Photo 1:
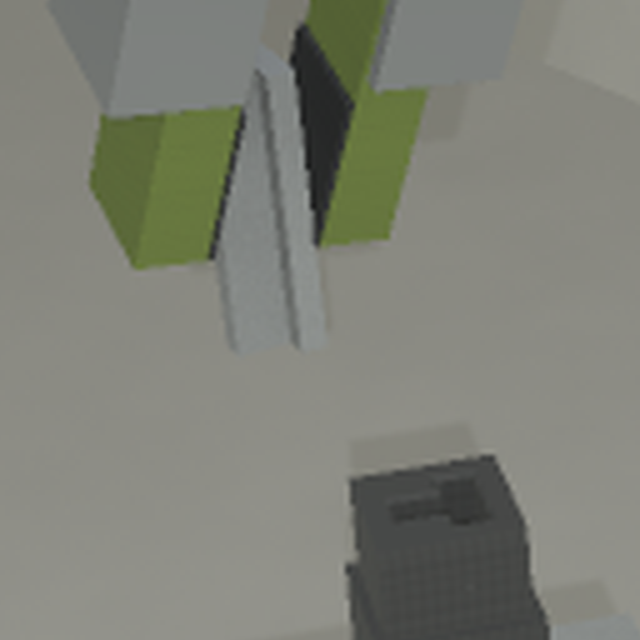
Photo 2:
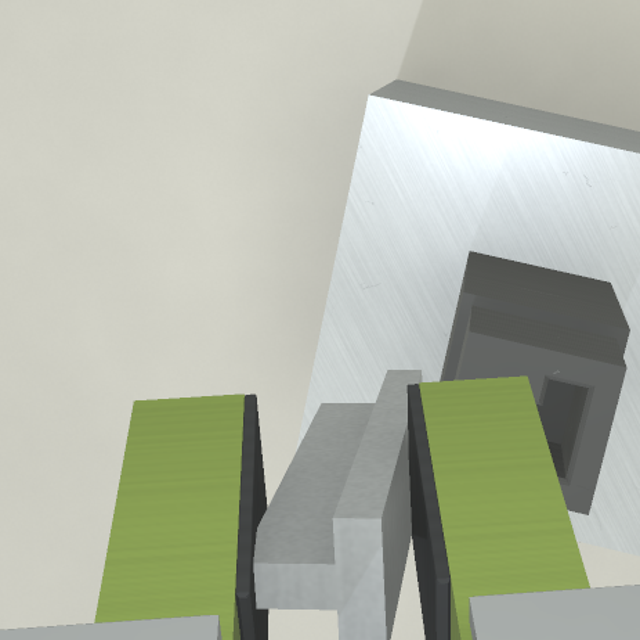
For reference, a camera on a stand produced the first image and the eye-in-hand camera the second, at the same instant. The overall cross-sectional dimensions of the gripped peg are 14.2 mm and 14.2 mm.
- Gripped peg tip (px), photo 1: (271, 340)
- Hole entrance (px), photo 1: (436, 502)
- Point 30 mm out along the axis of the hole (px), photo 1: (422, 350)
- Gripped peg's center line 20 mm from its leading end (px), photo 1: (257, 234)
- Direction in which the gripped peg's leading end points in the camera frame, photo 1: [0.04, 0.84, 0.54]
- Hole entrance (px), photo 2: (529, 424)
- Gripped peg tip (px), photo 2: (372, 419)
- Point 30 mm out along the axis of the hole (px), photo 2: (534, 494)
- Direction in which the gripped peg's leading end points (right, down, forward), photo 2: [0.12, -0.18, 0.98]
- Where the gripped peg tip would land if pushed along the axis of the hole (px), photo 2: (393, 354)
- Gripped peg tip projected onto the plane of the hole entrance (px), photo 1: (291, 508)

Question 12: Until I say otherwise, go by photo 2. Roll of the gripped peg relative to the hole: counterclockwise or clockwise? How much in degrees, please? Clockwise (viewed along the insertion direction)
14° counterclockwise

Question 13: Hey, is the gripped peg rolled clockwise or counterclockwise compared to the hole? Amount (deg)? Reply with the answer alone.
14° counterclockwise

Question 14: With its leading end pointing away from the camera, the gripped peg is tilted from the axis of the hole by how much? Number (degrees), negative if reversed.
0

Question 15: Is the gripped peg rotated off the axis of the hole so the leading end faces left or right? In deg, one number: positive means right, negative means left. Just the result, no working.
1

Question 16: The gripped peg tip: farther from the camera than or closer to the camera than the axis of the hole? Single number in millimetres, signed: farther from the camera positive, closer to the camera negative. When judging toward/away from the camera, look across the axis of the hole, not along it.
-9

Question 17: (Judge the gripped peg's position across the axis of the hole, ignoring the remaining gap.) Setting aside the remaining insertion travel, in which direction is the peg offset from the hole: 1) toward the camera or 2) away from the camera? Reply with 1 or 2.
1

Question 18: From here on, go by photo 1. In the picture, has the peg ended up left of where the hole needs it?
Yes

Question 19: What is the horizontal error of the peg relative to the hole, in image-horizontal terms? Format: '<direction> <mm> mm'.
left 25 mm
